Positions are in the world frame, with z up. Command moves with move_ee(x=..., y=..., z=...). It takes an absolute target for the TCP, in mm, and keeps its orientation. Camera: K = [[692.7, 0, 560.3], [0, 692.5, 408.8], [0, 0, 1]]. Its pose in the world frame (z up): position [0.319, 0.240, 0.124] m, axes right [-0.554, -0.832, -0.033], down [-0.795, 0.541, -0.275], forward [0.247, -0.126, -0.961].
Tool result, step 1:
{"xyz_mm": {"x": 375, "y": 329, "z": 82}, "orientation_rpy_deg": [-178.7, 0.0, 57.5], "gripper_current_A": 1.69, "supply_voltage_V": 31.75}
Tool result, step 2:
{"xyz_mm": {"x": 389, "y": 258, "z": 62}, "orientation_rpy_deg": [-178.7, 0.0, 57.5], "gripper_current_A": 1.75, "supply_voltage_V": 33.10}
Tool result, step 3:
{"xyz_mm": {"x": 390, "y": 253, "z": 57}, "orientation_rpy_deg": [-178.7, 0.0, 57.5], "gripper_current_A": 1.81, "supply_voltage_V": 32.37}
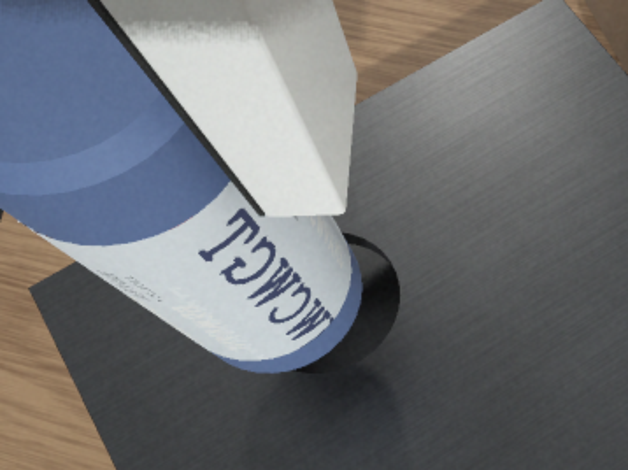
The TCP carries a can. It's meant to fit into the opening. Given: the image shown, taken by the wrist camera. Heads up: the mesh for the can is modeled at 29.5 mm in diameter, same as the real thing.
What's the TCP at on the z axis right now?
57 mm
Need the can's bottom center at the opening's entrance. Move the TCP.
move_ee(x=394, y=248, z=42)
